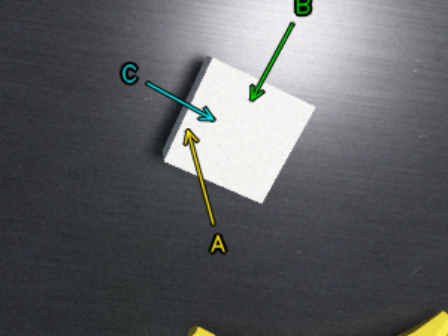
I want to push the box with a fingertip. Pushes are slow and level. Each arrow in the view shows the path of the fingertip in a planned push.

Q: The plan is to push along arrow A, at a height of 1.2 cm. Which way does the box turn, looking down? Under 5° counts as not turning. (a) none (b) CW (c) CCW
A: b

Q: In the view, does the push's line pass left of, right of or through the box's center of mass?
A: Left of it

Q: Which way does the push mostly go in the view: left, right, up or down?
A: up

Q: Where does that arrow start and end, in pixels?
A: From (213, 224) to (188, 130)
